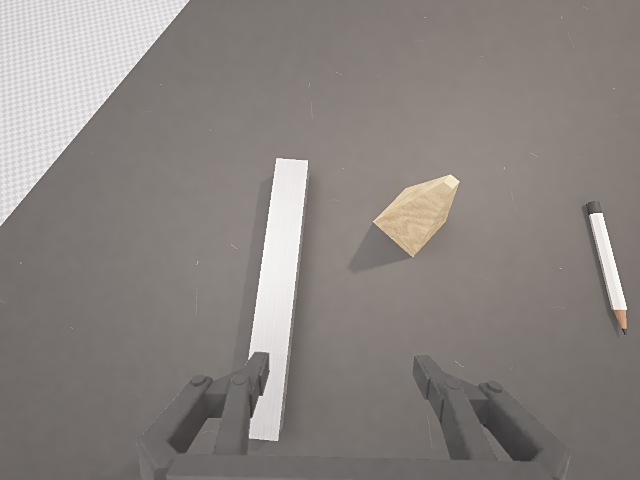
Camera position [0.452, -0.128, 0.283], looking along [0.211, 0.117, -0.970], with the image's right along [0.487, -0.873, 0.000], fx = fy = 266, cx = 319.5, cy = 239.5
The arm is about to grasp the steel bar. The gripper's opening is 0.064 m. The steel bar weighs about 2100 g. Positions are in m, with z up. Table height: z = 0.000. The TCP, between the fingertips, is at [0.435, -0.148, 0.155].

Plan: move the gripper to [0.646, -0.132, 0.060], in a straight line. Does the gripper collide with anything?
Yes.
